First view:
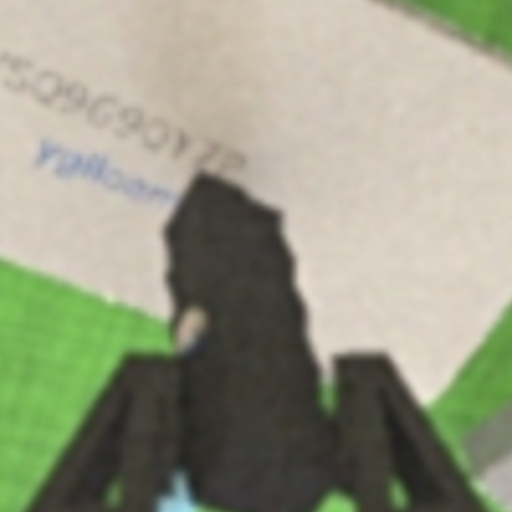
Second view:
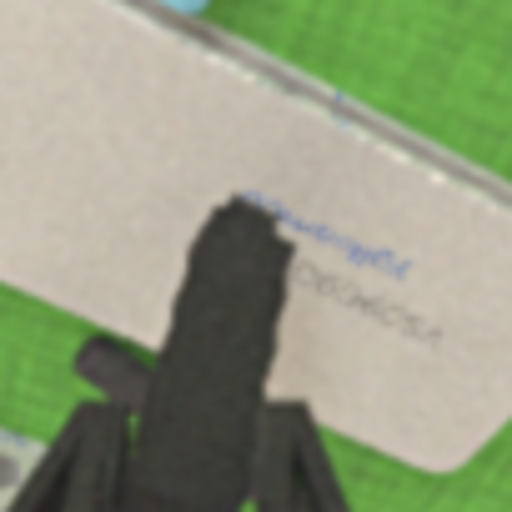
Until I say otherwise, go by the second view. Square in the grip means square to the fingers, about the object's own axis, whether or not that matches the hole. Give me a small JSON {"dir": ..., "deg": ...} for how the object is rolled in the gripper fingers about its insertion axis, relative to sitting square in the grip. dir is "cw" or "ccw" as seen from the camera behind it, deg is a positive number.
{"dir": "cw", "deg": 29}
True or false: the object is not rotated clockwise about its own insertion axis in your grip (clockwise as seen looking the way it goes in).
False
